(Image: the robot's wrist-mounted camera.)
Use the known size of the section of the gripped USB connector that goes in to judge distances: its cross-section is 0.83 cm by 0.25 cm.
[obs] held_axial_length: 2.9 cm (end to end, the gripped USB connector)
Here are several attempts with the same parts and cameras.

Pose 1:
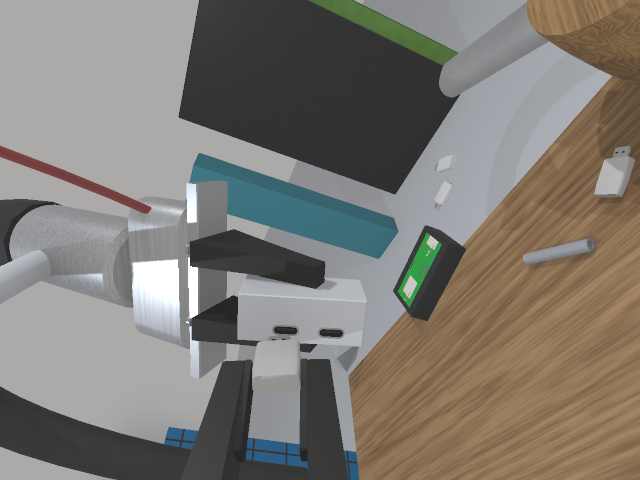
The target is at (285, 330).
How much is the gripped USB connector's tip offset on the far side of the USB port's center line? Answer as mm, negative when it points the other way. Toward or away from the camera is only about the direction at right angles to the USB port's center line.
1.0
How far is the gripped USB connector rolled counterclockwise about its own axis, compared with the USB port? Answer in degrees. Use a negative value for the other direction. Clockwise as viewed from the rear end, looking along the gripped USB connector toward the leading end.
4.9
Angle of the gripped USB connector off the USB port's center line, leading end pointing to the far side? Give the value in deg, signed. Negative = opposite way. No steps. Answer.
3.2
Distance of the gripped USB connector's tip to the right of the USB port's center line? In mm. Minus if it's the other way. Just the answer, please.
-1.9
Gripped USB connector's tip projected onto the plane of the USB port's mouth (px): (280, 332)
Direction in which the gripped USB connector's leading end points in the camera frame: [-0.06, -0.21, 0.97]

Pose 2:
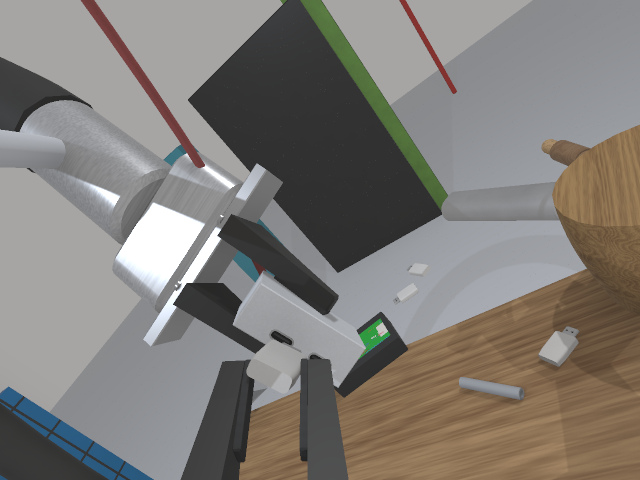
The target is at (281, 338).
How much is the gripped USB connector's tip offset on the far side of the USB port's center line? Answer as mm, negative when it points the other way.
2.6
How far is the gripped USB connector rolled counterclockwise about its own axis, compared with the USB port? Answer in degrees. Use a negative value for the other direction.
10.9
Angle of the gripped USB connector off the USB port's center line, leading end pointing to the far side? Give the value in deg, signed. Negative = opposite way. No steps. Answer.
8.7
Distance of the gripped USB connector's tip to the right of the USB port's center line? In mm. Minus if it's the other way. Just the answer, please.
3.4
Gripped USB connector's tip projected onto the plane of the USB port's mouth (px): (291, 345)
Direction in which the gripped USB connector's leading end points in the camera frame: [0.16, 0.00, 0.99]

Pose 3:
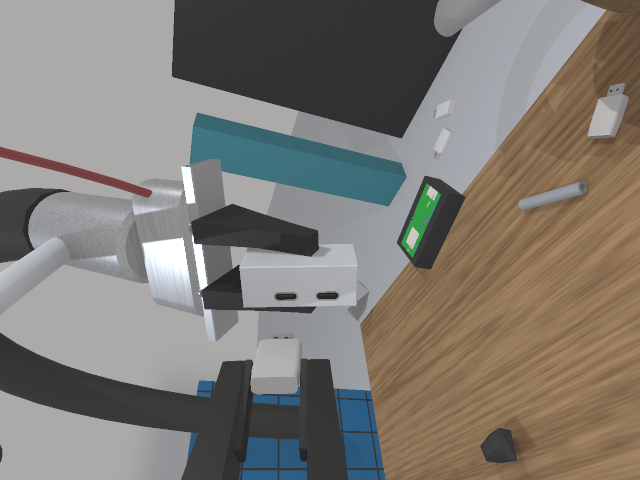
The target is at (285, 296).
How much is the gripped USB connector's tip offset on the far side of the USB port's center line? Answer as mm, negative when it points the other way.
3.7
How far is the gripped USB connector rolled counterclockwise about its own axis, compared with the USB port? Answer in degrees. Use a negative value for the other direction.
0.0
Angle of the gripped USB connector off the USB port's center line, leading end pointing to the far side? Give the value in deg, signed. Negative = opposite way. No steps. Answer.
7.4
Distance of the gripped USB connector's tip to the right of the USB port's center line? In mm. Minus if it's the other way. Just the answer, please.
0.6
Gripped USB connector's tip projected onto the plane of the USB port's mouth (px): (286, 304)
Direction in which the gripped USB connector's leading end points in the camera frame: [-0.01, -0.26, 0.97]

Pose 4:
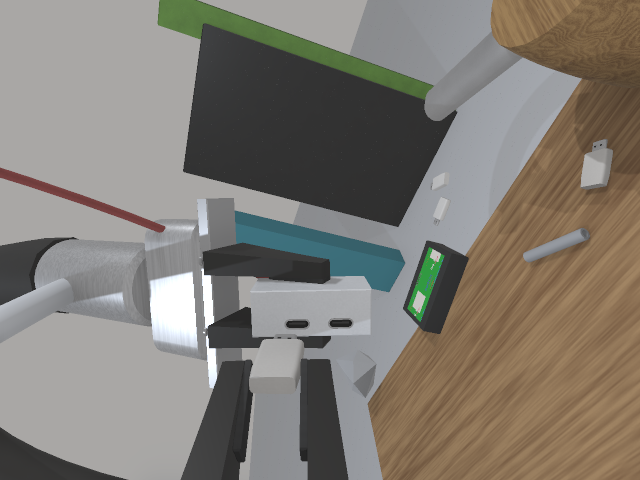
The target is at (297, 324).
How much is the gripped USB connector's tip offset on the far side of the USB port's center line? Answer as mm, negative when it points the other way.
0.7
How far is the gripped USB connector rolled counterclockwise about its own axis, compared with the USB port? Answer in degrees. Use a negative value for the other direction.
0.2
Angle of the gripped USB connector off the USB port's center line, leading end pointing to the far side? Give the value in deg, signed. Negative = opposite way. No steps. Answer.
-6.9
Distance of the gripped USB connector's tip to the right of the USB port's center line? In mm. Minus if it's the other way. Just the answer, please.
-3.5
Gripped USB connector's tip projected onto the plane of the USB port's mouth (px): (288, 324)
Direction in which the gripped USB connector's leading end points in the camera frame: [0.06, -0.26, 0.96]

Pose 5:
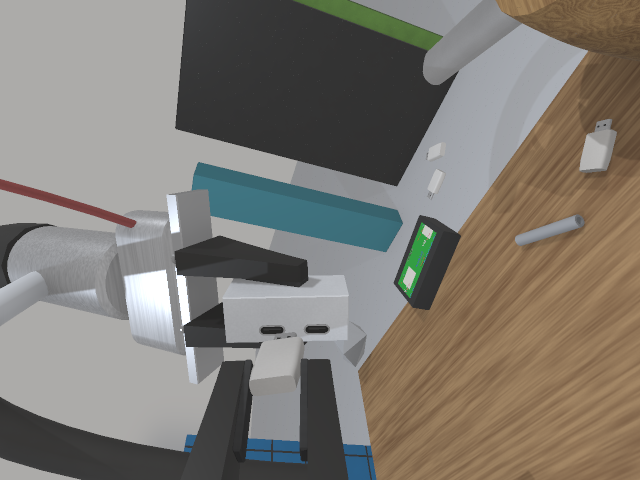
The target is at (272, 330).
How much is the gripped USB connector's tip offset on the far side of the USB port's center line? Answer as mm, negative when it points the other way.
-2.8
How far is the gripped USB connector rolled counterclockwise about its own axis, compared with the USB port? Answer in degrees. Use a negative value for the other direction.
9.6
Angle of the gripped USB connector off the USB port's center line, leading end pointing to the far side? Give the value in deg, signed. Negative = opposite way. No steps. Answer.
-1.1
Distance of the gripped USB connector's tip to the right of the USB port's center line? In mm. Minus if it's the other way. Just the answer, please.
5.4
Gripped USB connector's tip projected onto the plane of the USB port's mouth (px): (287, 326)
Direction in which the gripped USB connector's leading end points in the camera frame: [0.06, -0.27, 0.96]

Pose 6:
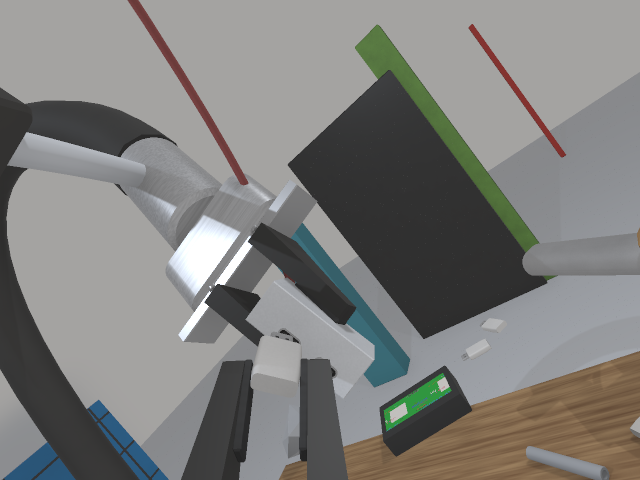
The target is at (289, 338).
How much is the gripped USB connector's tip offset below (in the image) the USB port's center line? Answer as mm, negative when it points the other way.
-2.1
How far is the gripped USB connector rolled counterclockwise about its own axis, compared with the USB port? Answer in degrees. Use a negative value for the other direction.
20.0
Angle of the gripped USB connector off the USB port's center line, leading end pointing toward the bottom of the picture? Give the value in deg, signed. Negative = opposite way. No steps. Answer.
-16.6
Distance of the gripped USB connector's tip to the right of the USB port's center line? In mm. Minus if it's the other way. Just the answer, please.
-1.3
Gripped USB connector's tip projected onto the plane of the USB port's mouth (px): (286, 332)
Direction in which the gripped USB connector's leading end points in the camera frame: [-0.01, -0.26, 0.97]

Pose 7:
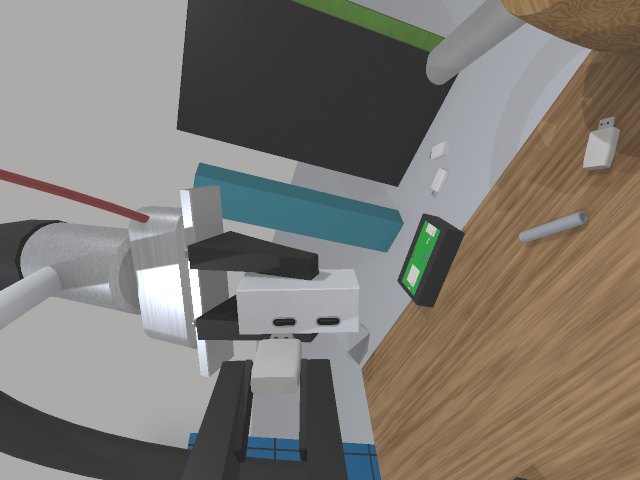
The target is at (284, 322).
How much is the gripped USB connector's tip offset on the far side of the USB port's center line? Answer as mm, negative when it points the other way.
0.0
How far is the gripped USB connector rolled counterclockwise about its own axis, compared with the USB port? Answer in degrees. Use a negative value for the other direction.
0.0
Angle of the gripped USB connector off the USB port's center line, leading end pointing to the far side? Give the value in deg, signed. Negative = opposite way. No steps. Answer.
0.0
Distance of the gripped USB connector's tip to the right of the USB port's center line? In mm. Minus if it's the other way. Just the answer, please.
0.0
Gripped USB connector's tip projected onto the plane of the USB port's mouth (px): (284, 322)
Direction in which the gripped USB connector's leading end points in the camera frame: [-0.01, -0.26, 0.97]

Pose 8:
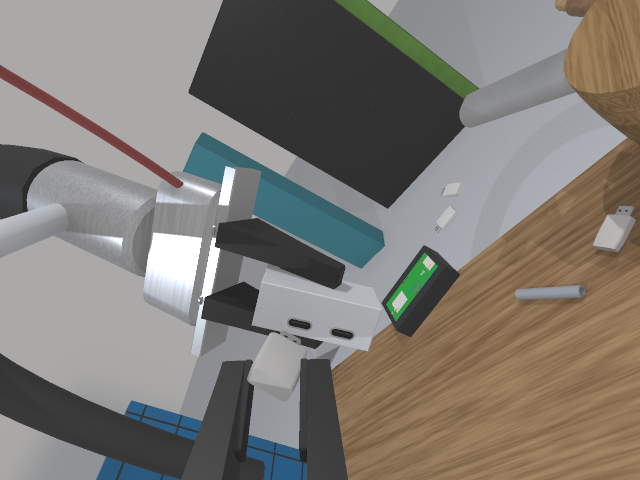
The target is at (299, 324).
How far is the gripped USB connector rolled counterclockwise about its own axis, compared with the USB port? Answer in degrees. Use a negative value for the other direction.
-13.3
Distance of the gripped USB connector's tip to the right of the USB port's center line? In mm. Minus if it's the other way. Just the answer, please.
-2.8
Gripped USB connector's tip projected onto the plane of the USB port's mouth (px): (292, 323)
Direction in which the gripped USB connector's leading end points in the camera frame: [0.15, -0.25, 0.96]
